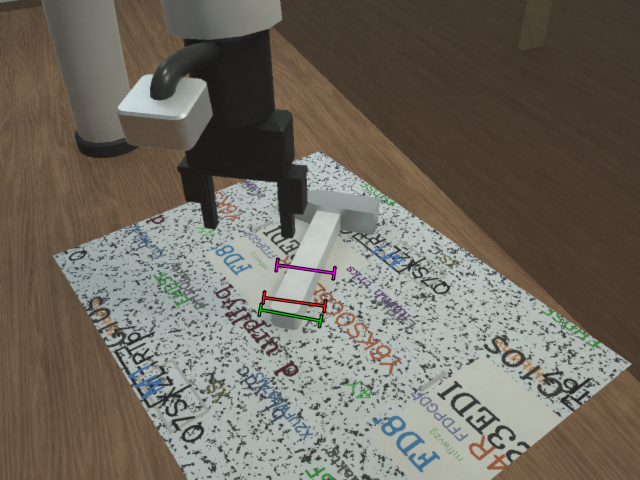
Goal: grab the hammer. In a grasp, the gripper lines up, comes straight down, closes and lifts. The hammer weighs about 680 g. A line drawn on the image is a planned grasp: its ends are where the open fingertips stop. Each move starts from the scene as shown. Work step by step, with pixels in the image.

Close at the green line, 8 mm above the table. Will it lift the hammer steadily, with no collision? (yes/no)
Open fingertips: (260, 309) and (320, 320)
Way in: clear.
The fingers overlap it by 15 mm from their tips.
Width at the pads: 26 mm
Once gripped, the pads press on it head-on.
Weight: about 680 g
Center of mass: (333, 214), 154 mm horizontally from the middle of where it's gripped
That's more twist than the pads can resist.
Answer: no

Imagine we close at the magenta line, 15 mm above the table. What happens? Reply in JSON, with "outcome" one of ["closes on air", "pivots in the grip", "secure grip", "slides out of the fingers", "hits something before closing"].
Open fingertips: (277, 264) and (334, 273)
Way in: clear.
The fingers overlap it by 8 mm from their tips.
Width at the pads: 26 mm
Once gripped, the pads press on it head-on.
Weight: about 680 g
Center of mass: (333, 214), 96 mm horizontally from the middle of where it's gripped
That's more twist than the pads can resist.
Answer: {"outcome": "pivots in the grip"}
